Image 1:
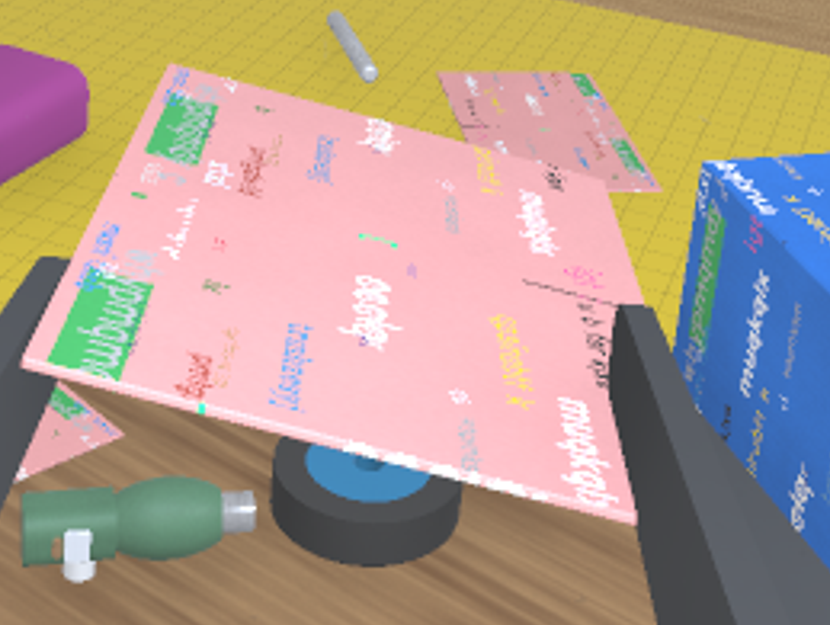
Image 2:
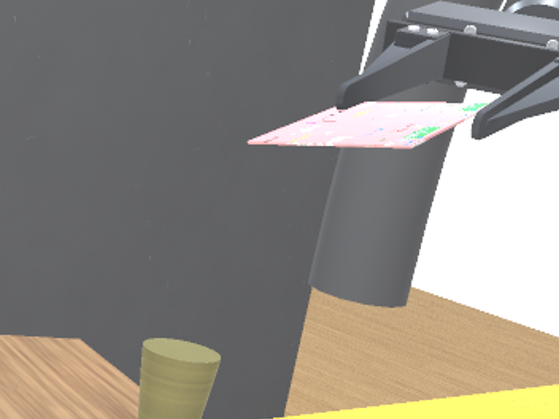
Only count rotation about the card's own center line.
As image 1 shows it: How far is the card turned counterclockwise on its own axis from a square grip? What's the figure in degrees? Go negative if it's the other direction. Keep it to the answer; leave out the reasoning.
-11
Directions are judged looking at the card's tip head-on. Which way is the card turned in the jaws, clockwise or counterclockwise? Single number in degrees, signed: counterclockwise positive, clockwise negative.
11
